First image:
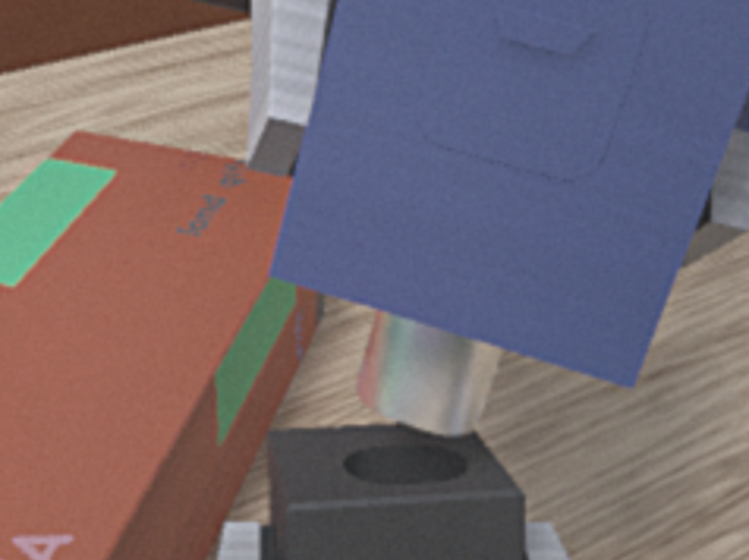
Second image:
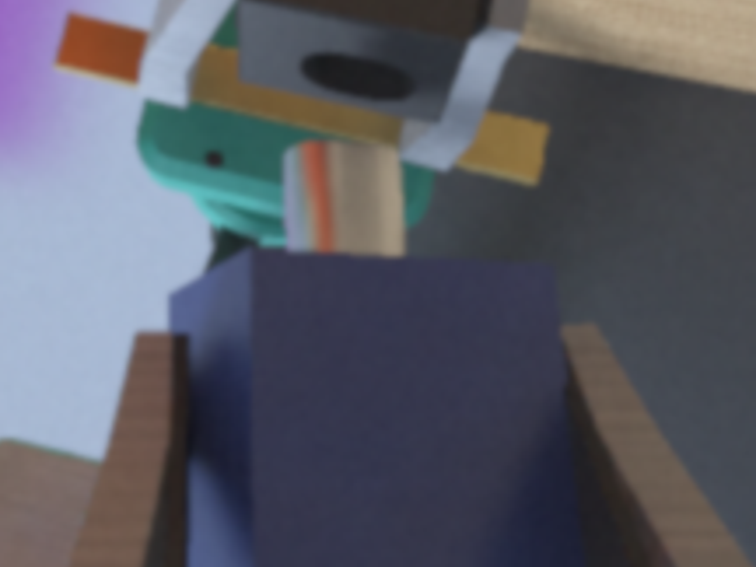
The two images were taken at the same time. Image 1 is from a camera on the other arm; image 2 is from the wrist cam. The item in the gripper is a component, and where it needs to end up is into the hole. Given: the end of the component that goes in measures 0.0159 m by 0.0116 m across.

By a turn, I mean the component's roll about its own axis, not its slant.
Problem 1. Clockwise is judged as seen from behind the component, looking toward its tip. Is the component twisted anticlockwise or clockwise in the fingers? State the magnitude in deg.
17.3° clockwise
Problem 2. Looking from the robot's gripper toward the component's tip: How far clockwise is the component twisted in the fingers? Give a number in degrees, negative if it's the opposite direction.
17.3
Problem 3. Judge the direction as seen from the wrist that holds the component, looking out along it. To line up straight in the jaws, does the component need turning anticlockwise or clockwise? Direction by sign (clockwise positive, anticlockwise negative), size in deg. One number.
-17.3
